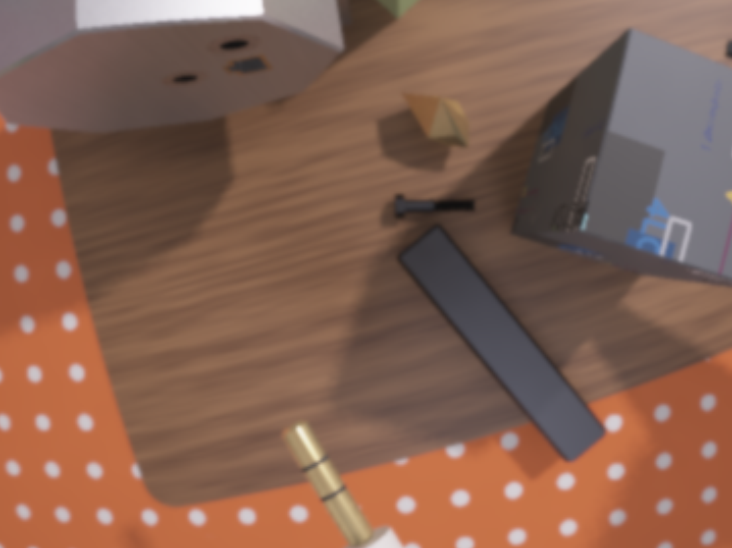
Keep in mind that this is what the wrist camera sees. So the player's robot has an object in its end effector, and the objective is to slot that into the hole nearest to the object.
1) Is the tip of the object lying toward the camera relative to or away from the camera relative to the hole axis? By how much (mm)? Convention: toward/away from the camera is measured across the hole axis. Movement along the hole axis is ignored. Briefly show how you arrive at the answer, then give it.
Leading end at (292, 425), hole at (234, 44)
Gap along the axis ≈ 84.7 mm
Pushed straight in, it lands at (230, 39)
Its miss has a component of 6.2 px toward the camera
Scale that way ≈ 1.46 px/mm
Offset = 6.2 / 1.46 = 4.2 mm
Answer: toward, 4.2 mm
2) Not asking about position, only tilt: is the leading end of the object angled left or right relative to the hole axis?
left
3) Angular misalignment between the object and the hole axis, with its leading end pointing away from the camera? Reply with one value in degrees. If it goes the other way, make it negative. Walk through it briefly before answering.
If it were straight, the object would be seen about 105° from end-on
It's seen about 92° from end-on
Its rear end leans 105 - 92 = 13° toward the camera, so its leading end points away from the camera
Answer: 13
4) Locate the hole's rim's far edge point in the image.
(234, 49)
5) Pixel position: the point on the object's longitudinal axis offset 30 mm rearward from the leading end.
(364, 541)
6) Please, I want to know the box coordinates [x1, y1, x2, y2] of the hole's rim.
[219, 39, 248, 49]
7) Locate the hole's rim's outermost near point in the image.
(233, 39)
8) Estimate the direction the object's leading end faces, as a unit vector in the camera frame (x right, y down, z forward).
[-0.51, -0.84, 0.19]
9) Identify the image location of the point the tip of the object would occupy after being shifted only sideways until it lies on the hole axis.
(294, 420)
